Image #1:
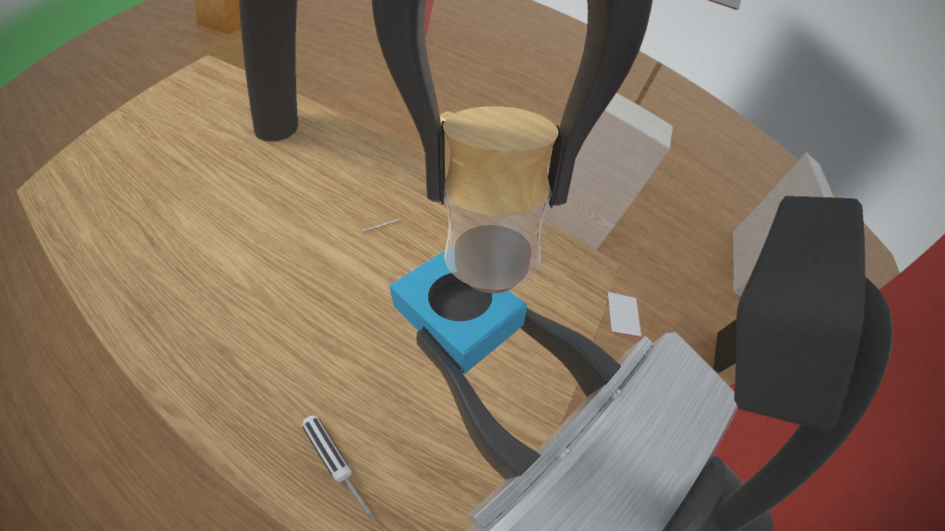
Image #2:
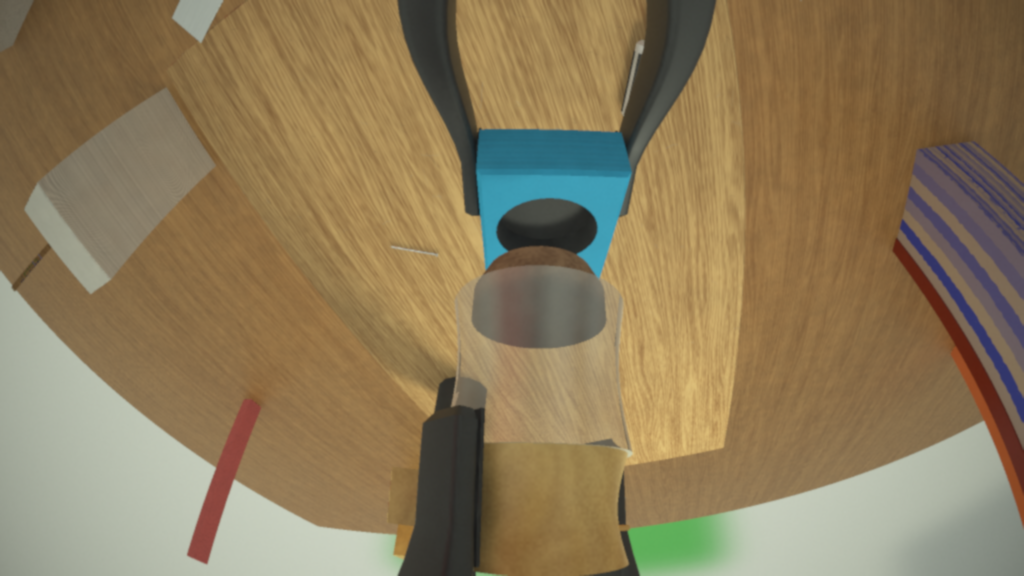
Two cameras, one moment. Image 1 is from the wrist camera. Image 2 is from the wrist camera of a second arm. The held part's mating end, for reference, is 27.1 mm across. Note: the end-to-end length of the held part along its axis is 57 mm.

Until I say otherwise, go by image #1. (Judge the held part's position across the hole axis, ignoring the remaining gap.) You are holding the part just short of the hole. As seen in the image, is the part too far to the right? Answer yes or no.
Yes
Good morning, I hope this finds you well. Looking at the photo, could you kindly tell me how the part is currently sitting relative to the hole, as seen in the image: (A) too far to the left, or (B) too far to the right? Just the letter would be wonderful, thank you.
B
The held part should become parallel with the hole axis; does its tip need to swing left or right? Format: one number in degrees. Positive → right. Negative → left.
+1
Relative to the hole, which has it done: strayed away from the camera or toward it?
toward
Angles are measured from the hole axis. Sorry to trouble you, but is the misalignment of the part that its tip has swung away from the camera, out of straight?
No
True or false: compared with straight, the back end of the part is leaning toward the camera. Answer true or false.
false
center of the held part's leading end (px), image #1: (491, 271)
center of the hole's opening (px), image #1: (460, 295)
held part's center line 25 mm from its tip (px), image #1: (495, 216)
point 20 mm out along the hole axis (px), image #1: (459, 262)
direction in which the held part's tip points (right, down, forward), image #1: [-0.02, 0.73, 0.68]
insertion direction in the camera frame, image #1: [-0.01, 0.70, 0.72]
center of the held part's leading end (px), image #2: (539, 276)
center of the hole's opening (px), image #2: (547, 232)
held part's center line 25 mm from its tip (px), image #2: (537, 390)
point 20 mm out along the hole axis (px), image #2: (550, 297)
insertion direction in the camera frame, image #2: [0.00, -0.86, 0.51]
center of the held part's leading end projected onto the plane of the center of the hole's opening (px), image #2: (535, 197)
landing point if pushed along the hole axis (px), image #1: (489, 309)
